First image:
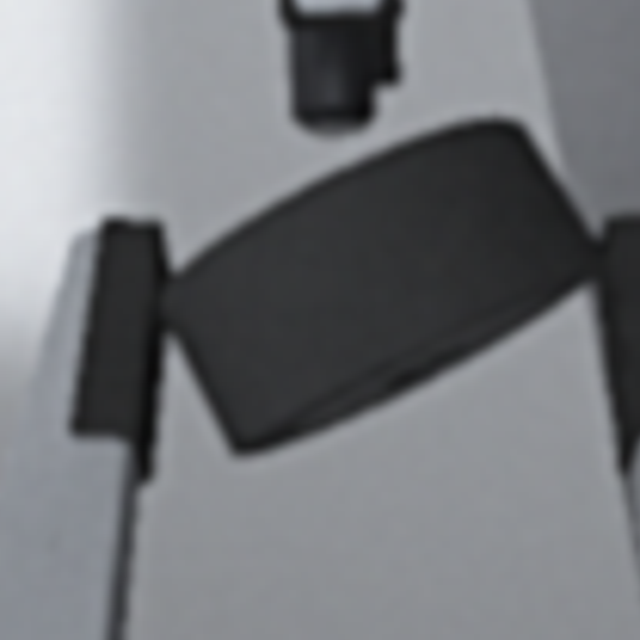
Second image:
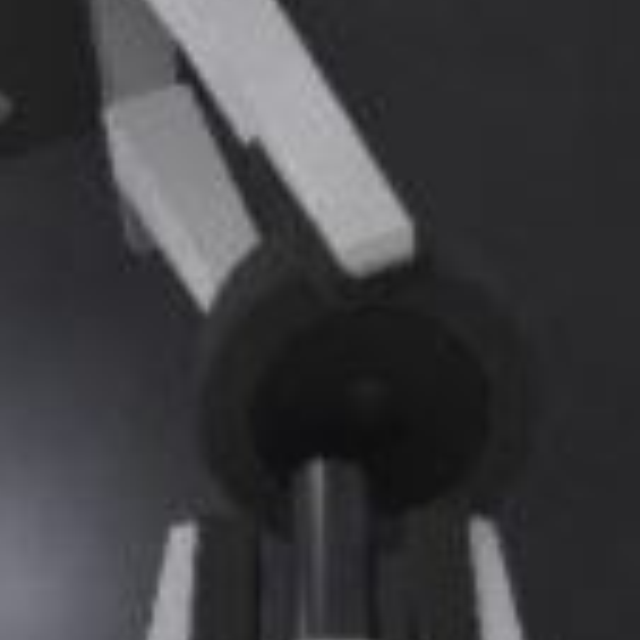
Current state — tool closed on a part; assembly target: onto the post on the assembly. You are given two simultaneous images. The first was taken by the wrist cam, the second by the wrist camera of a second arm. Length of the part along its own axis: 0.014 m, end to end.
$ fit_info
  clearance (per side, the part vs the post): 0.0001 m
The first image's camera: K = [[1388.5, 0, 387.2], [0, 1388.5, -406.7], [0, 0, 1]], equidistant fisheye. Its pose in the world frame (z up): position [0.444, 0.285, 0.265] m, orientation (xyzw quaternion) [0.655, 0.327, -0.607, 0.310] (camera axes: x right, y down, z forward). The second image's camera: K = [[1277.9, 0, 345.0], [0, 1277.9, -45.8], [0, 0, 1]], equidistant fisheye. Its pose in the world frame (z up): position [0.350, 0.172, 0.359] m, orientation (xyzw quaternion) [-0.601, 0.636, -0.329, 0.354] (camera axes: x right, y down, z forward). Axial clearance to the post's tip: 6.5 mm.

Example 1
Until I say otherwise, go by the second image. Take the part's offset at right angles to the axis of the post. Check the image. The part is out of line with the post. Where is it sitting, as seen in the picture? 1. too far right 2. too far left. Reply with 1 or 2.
1
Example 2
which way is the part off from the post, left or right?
right
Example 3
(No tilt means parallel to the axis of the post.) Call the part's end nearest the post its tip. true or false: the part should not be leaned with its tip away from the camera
false
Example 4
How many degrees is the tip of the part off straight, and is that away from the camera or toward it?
23.9°, toward the camera
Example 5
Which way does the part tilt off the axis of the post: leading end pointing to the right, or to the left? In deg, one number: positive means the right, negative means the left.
2.6
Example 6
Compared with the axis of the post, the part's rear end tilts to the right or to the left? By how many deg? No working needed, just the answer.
2.6 degrees left
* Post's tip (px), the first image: (335, 130)
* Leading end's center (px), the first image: (342, 218)
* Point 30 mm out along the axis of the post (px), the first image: (361, 506)
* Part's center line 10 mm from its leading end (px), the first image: (401, 324)
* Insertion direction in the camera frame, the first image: [-0.07, -0.80, 0.59]
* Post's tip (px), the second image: (331, 473)
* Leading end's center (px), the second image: (371, 417)
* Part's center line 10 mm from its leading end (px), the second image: (363, 372)
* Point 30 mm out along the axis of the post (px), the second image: (326, 246)
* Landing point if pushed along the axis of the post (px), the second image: (374, 473)
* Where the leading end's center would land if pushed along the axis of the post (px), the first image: (337, 141)
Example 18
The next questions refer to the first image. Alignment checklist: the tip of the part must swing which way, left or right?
right
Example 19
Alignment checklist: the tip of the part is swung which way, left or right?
left
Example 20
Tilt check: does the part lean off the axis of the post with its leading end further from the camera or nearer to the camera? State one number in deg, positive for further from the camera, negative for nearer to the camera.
2.8
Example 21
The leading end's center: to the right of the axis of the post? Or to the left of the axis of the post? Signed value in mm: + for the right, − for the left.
0.1
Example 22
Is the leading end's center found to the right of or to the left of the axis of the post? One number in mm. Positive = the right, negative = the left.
0.1
